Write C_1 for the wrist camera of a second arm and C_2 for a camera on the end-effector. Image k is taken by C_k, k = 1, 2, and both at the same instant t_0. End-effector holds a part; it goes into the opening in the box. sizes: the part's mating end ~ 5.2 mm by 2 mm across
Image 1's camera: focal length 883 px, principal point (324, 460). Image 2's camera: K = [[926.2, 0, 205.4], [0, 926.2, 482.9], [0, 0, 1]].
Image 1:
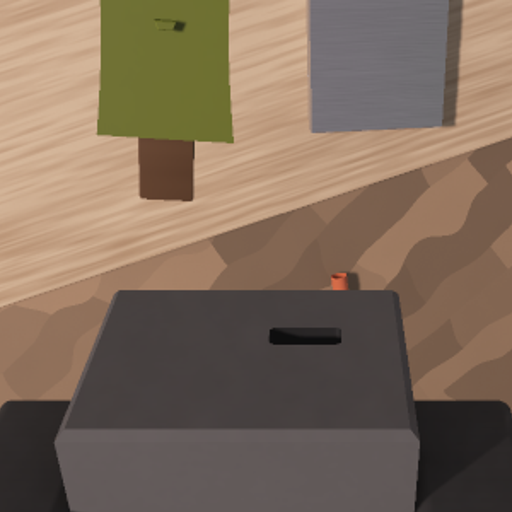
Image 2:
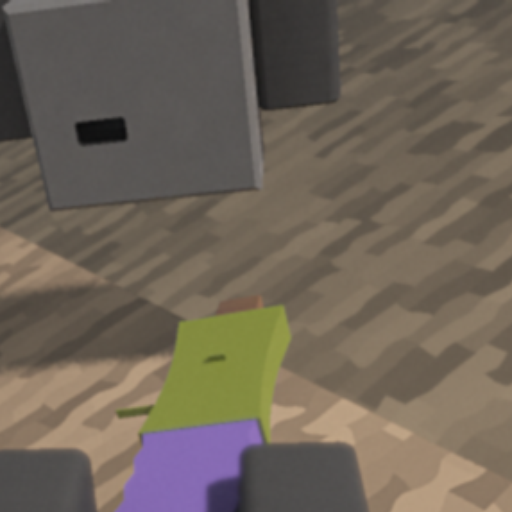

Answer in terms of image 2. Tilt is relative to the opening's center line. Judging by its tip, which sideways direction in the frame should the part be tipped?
Left
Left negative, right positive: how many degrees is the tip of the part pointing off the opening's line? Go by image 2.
4°
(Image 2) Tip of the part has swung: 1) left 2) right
2
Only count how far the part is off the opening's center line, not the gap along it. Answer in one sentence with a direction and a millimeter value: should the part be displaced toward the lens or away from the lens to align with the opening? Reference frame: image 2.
It should be displaced 13.7 mm toward the lens.
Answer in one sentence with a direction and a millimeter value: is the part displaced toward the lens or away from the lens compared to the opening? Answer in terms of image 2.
It is displaced 13.7 mm away from the lens.
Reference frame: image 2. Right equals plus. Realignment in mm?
-21.0 mm
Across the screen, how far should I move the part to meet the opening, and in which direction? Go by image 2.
21.0 mm to the left
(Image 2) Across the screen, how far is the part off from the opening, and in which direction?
21.0 mm to the right
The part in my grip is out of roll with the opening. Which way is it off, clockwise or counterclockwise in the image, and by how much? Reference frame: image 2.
Counterclockwise, by 8°.
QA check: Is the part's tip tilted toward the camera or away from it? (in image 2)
The tip is tilted 4° toward the camera.
